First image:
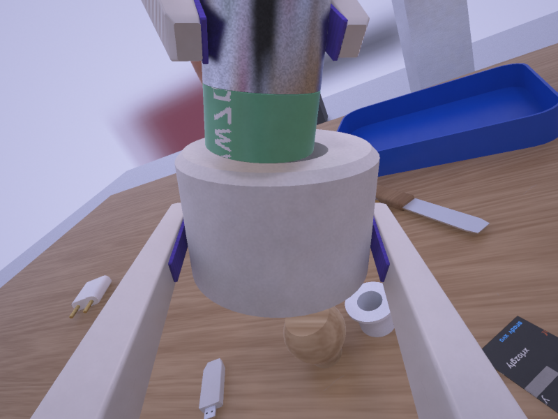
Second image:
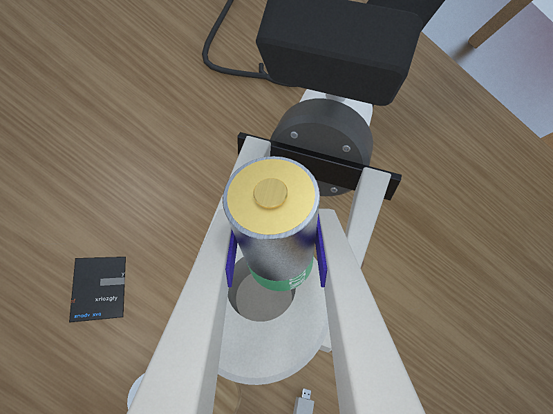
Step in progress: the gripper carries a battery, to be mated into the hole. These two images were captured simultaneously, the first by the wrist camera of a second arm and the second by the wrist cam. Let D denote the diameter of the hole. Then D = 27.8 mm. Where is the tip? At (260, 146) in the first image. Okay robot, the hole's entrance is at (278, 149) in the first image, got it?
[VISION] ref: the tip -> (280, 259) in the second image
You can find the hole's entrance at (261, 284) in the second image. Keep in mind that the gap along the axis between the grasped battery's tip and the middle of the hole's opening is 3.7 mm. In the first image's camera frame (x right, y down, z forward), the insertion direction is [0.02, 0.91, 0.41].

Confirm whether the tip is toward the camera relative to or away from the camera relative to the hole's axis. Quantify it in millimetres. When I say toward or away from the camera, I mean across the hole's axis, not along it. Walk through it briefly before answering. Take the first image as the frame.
Tip at (260, 146), hole at (278, 149)
Gap along the axis ≈ 3.7 mm
Pushed straight in, it lands at (260, 161)
Its miss has a component of 11.0 px toward the camera
Scale that way ≈ 0.97 px/mm
Offset = 11.0 / 0.97 = 11.3 mm
Answer: 11.3 mm toward
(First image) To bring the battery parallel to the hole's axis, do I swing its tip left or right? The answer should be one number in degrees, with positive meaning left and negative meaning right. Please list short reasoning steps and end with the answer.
Tip at (260, 146)
20 mm back along its center line: (263, 55)
If it were straight, that would be at (255, 54)
The difference has a component of 8.0 px right
At about 4.64 px/mm, that's 8.0 / 4.64 = 1.7 mm
Its back end leans asin(1.7 / 20) = 5° that way, so its tip points left
Answer: -5
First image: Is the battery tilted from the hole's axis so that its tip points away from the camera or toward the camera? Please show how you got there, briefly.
If it were straight, the battery would be seen about 77° from end-on
It's seen about 73° from end-on
Its back end leans 77 - 73 = 4° toward the camera, so its tip points away from the camera
Answer: away
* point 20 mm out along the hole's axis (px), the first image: (276, 71)
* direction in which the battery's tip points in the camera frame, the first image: [-0.06, 0.88, 0.46]
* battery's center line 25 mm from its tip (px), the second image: (276, 233)
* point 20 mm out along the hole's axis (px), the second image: (258, 273)
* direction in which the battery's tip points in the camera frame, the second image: [0.06, 0.49, 0.87]
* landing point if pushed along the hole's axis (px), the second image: (280, 261)
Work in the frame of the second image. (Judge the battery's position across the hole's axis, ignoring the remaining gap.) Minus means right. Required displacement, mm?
7.8 mm
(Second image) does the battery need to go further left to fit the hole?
yes
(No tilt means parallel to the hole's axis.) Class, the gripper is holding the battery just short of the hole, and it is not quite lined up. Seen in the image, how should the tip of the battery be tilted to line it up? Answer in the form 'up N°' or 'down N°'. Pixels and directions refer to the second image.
up 5°
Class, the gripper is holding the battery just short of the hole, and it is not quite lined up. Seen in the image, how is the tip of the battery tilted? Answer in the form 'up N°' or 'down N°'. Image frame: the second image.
down 5°
